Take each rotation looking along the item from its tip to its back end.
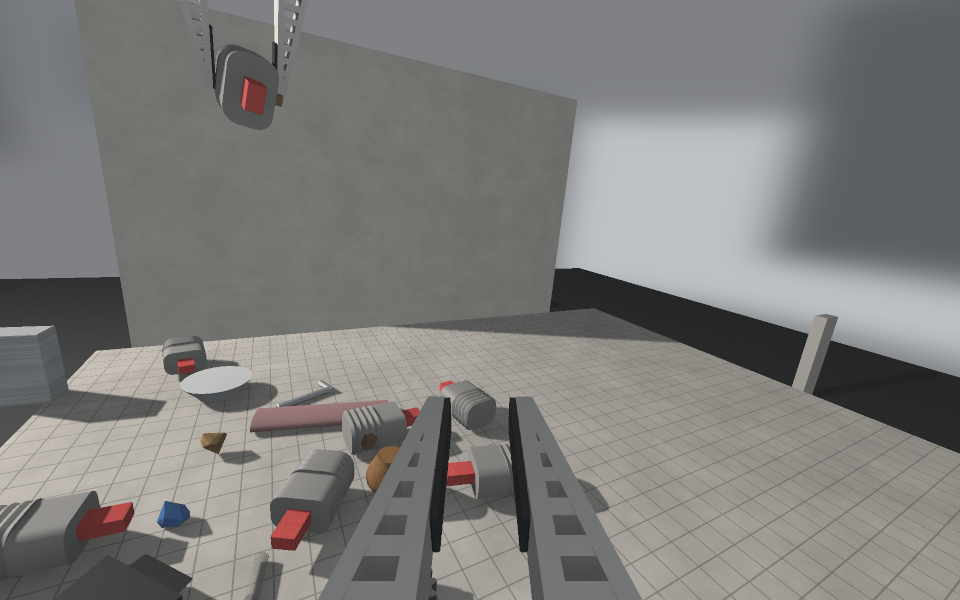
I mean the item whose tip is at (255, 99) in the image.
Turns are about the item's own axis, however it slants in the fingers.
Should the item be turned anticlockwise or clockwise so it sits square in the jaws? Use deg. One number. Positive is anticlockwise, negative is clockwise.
9
